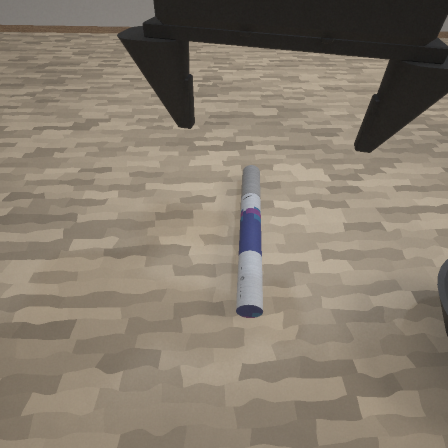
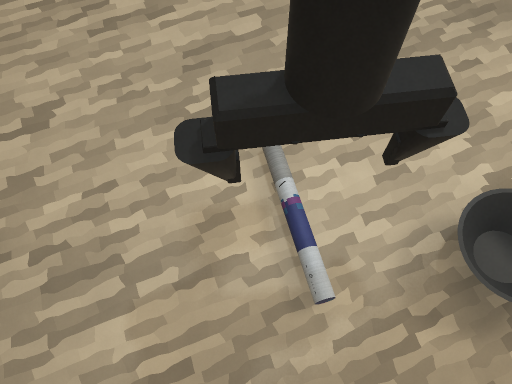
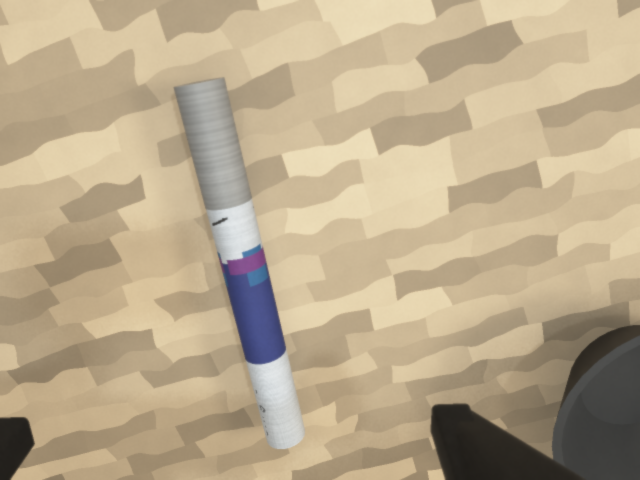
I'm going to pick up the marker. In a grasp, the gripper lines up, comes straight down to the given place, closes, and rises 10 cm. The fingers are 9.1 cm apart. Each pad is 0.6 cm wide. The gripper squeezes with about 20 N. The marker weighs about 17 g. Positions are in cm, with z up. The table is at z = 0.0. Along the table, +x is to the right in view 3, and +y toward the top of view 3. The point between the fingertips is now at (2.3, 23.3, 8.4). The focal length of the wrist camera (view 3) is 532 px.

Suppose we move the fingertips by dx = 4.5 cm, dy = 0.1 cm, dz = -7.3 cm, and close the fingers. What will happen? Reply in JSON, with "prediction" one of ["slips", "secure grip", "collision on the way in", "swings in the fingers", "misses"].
{"prediction": "collision on the way in"}
